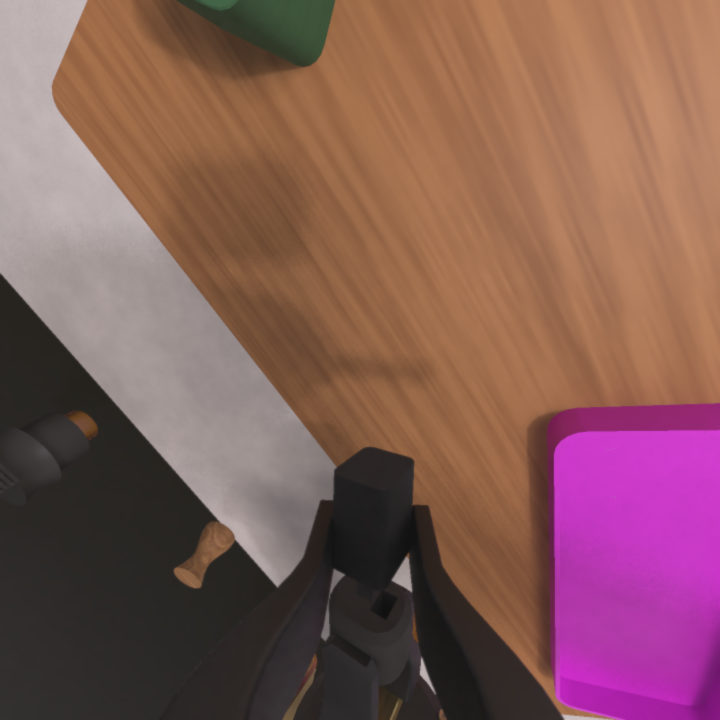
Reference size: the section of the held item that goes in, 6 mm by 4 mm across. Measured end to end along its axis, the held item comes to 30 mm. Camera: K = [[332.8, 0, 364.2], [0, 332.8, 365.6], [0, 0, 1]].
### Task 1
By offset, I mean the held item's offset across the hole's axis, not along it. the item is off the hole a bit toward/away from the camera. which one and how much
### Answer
toward, 9.8 mm
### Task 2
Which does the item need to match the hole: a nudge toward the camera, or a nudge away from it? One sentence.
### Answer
It needs a nudge away from the camera.
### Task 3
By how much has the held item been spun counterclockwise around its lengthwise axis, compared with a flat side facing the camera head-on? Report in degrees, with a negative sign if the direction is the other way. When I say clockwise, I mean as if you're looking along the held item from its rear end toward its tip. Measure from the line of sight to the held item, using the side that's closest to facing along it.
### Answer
-28
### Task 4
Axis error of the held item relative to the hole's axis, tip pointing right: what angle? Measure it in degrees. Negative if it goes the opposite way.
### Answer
-1
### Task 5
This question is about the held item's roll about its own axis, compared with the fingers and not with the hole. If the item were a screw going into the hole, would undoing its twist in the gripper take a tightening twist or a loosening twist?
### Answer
It would take a loosening twist of 28 degrees.
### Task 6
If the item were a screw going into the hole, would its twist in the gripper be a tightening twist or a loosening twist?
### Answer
It would be a tightening twist of 28 degrees.
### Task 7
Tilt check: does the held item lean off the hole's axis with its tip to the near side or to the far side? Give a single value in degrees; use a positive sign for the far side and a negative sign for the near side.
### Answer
-6
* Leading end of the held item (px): [371, 589]
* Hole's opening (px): [384, 603]
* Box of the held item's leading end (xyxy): [356, 575, 385, 603]
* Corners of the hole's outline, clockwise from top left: [382, 589], [398, 597], [386, 620], [369, 610]
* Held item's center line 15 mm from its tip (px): [373, 529]
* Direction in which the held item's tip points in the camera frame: [-0.03, 0.98, 0.21]
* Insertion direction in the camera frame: [0.00, 0.95, 0.30]
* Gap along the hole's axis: 17.3 mm
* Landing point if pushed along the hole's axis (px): [370, 643]
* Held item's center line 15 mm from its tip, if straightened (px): [371, 535]
